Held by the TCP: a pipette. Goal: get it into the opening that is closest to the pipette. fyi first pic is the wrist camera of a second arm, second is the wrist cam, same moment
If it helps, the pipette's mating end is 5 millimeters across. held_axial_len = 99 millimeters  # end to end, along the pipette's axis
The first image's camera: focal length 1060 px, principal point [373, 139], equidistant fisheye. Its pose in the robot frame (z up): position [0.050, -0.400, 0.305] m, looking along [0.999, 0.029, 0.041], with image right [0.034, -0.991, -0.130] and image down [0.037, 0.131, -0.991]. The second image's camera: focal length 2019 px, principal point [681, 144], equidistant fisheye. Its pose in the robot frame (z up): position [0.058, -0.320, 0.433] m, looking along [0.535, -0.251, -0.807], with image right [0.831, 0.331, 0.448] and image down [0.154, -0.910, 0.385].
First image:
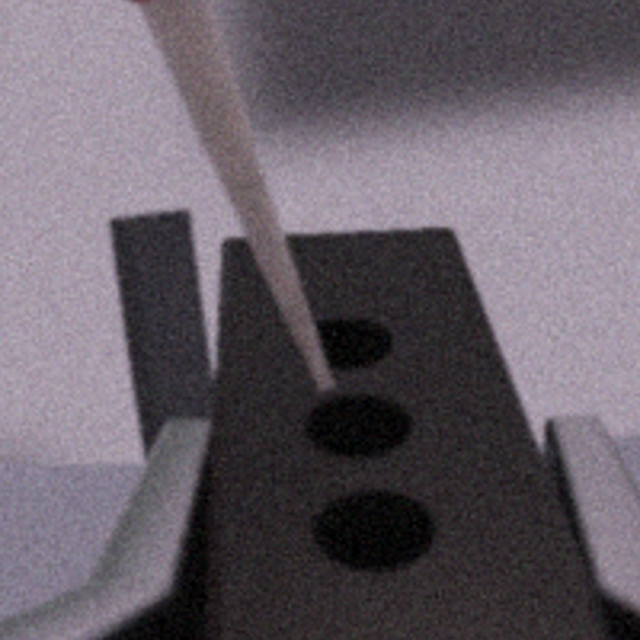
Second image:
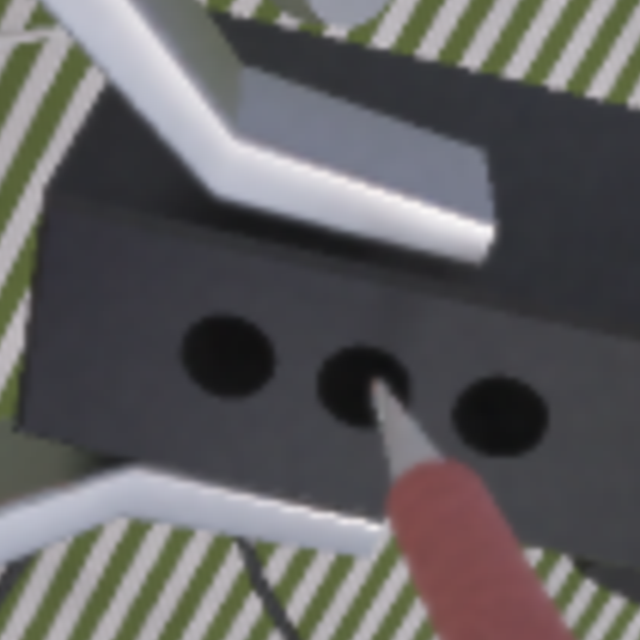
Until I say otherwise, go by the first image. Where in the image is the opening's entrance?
[358, 425]
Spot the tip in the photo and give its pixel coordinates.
[326, 387]
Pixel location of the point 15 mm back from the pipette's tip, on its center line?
[257, 216]
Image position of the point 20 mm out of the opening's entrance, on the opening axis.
[355, 196]
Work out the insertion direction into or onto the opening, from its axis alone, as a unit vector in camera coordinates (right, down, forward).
[0.00, 0.93, 0.36]
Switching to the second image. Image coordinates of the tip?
[377, 386]
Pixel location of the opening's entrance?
[364, 387]
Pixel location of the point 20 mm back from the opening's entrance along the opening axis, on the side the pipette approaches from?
[338, 515]
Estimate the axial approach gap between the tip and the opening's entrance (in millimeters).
3 mm
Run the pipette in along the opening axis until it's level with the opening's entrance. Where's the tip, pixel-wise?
[380, 368]
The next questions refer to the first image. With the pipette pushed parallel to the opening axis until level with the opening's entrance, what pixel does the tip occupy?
[327, 419]
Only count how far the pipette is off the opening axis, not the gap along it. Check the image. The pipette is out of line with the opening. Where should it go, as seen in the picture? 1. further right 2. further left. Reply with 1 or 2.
1
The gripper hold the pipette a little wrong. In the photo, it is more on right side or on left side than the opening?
Left side
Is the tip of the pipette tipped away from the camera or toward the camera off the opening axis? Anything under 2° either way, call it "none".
toward
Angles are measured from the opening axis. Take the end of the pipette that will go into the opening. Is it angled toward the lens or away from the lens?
Toward the lens
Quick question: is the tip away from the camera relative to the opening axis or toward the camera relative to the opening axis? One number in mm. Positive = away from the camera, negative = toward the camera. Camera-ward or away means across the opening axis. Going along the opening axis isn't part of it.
+1
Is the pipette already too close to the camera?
No
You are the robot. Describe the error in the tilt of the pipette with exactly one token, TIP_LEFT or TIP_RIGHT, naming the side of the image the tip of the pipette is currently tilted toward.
TIP_RIGHT
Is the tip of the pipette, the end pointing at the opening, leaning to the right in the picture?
Yes
